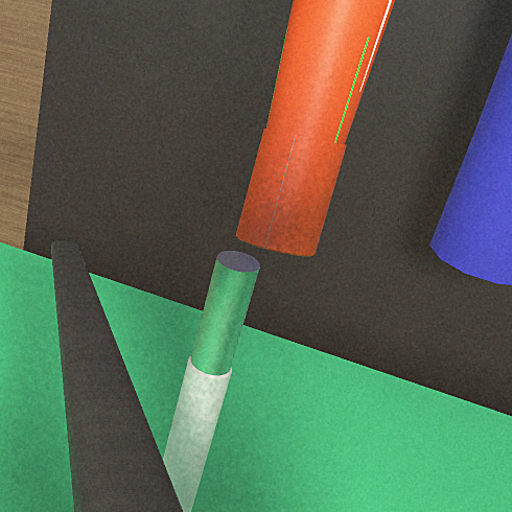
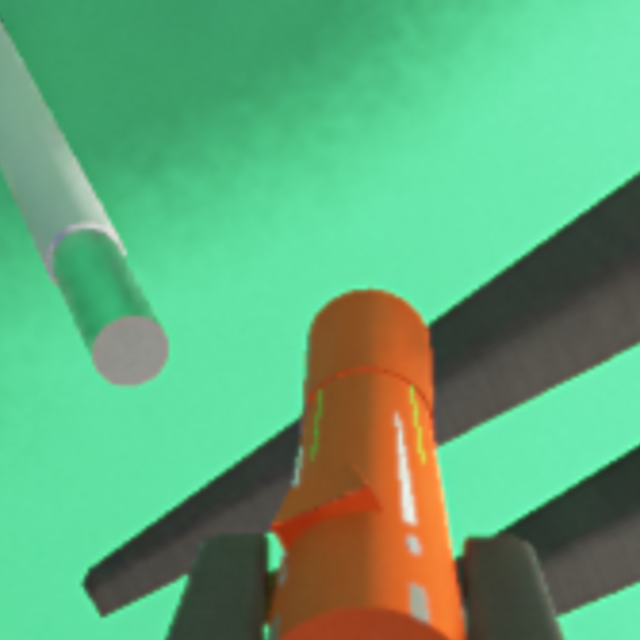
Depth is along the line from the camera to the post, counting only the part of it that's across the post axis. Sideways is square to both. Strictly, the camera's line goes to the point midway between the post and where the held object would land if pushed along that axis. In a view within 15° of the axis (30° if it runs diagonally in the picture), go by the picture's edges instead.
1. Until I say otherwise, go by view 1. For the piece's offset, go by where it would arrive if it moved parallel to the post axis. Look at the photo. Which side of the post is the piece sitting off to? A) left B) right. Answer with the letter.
B
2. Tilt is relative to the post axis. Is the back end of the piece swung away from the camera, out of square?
Yes
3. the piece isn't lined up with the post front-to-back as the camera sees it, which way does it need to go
back, away from the camera
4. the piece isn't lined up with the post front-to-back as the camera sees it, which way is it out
forward, toward the camera
